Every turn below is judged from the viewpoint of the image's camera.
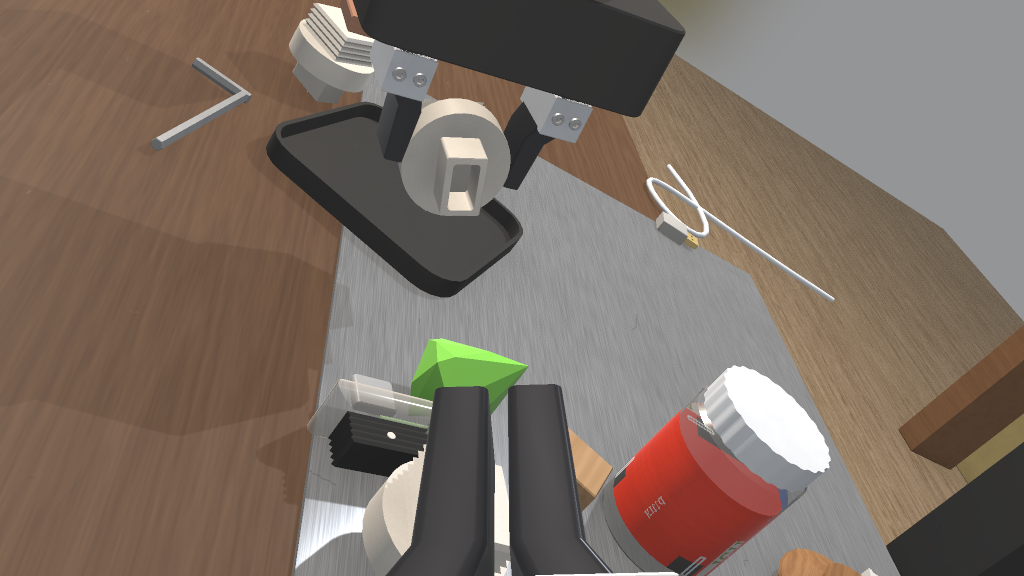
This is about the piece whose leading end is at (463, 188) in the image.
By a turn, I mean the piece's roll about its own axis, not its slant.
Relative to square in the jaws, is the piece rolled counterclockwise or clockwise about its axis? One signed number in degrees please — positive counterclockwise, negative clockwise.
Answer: 14
